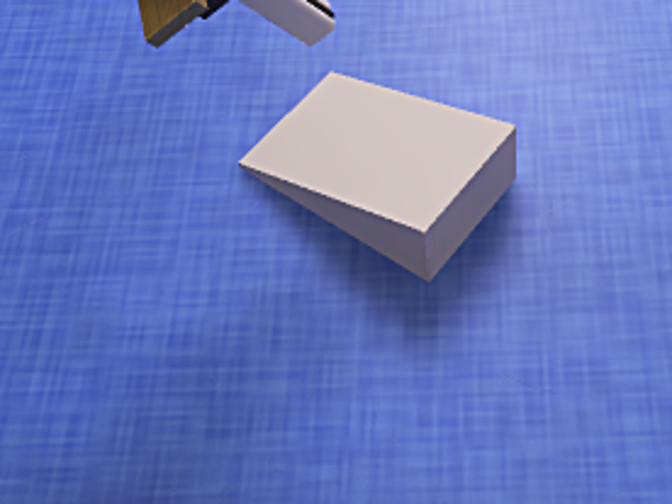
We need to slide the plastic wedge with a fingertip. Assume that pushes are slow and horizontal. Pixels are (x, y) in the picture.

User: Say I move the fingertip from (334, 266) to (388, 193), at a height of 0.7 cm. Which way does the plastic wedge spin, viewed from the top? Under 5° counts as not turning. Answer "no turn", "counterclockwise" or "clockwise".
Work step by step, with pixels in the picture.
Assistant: In the picture, it goes mostly up.
The center of mass is at (401, 170). Projected to the push's height, it's at (402, 177).
The push's line passes through the center of mass.
Pushing up, through the center of mass, slides it with almost no turn.
Answer: no turn
